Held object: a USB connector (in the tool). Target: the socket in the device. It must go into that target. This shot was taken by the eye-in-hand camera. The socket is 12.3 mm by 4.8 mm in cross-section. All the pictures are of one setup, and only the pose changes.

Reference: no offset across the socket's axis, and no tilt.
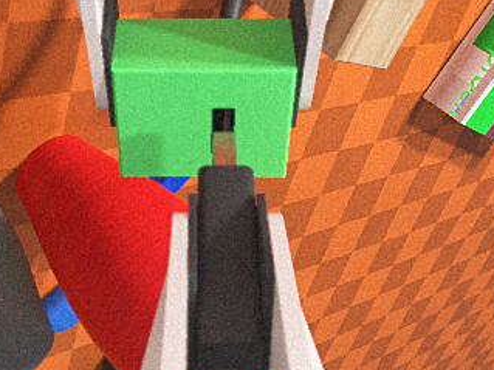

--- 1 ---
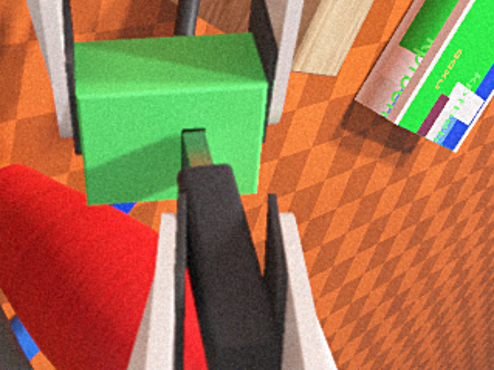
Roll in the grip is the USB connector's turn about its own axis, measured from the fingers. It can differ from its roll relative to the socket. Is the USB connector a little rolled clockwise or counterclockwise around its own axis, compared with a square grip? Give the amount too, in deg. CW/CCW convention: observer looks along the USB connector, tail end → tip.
0 degrees

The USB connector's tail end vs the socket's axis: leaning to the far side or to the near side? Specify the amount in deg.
3 degrees to the far side

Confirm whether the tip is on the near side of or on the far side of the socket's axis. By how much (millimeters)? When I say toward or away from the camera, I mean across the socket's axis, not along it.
0.0 mm

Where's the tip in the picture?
(193,153)

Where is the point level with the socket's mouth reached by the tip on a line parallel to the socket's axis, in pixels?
(193,152)

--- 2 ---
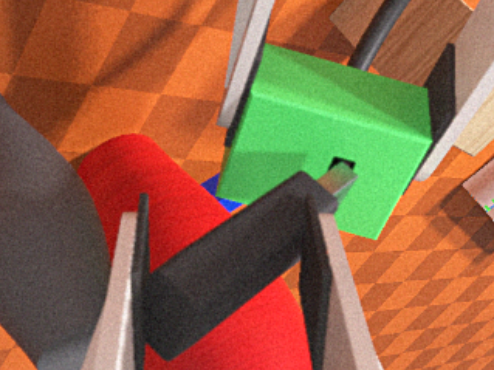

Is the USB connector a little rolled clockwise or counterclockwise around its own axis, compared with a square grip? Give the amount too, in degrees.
23 degrees clockwise

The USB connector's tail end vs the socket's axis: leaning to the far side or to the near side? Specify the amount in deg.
12 degrees to the near side

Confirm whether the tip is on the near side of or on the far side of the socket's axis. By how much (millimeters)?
1.5 mm to the near side

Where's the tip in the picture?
(337,188)

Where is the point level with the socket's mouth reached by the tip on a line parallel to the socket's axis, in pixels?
(338,175)

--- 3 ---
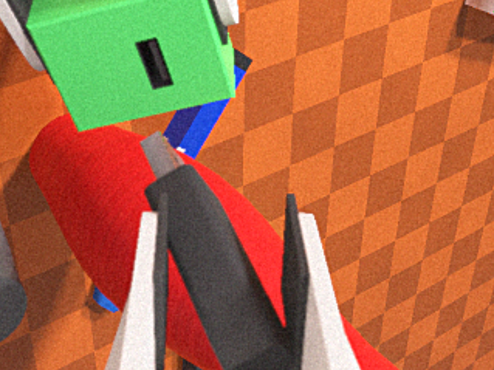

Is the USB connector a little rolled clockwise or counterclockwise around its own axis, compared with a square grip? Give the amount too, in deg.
25 degrees counterclockwise

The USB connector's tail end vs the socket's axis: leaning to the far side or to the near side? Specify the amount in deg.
5 degrees to the far side

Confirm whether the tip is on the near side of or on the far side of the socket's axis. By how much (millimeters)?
7.2 mm to the far side

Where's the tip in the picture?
(161,151)

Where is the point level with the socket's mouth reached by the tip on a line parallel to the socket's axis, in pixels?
(164,93)

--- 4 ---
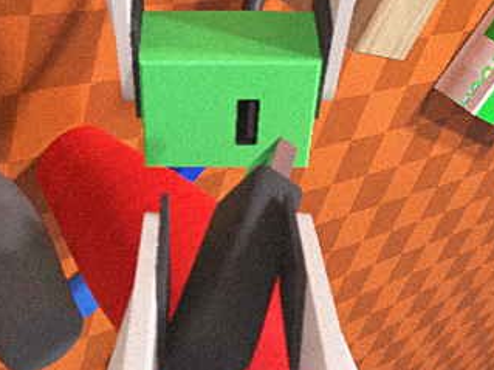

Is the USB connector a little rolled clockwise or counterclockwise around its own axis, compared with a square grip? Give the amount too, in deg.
32 degrees clockwise

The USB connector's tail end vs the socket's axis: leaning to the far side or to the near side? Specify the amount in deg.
2 degrees to the near side

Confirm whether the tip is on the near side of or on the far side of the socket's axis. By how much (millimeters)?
0.3 mm to the near side

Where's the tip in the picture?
(272,158)

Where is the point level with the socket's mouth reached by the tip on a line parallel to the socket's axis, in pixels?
(269,119)

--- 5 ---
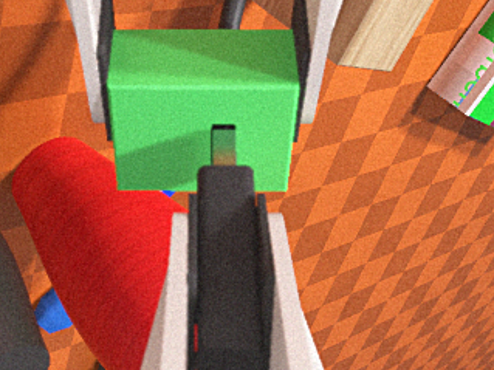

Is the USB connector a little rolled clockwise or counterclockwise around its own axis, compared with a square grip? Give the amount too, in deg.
0 degrees

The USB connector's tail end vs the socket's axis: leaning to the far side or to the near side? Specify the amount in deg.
0 degrees

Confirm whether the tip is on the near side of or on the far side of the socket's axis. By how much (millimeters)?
0.1 mm to the far side

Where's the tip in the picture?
(223,151)

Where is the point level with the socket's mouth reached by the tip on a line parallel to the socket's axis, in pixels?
(223,147)

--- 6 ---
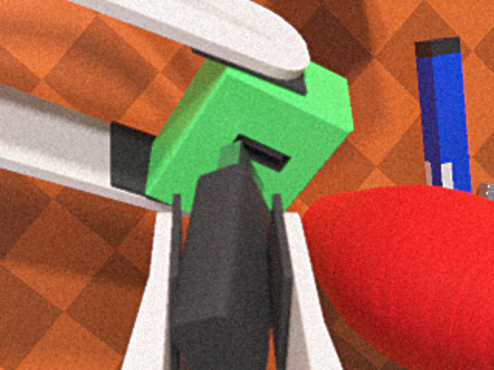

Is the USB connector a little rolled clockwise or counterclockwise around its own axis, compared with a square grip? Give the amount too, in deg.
26 degrees counterclockwise

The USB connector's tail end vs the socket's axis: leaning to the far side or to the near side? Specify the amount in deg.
4 degrees to the near side

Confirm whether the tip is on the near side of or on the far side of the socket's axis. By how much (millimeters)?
1.9 mm to the far side

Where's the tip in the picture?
(242,166)

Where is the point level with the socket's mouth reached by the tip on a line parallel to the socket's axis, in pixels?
(242,160)

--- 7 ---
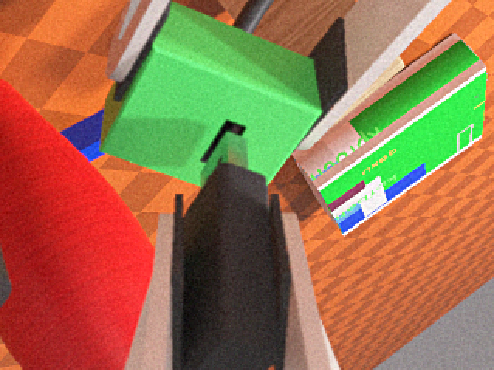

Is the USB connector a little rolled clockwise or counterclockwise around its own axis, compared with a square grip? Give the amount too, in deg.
25 degrees clockwise

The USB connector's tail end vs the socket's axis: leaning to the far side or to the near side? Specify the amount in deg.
0 degrees

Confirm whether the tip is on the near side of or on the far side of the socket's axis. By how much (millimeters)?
0.0 mm

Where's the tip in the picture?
(223,155)

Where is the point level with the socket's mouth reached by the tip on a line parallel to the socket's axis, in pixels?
(223,144)
